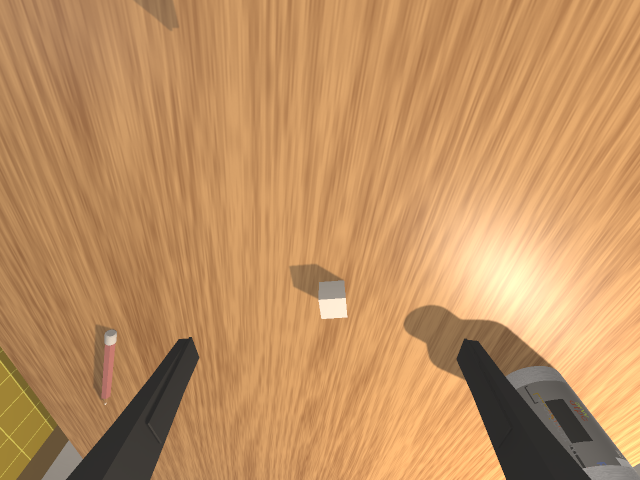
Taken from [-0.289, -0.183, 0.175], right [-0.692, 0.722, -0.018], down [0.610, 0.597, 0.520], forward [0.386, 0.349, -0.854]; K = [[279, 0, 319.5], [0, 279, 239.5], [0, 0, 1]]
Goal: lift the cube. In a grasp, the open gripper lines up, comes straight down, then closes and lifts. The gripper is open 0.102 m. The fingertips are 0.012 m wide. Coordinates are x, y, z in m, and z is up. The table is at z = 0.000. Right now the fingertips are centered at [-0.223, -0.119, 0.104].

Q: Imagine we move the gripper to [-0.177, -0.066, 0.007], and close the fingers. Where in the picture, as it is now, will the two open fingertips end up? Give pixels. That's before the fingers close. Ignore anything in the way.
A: [270, 301] and [395, 302]

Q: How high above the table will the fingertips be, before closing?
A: 0.007 m

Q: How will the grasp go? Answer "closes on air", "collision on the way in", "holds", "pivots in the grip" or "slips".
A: holds
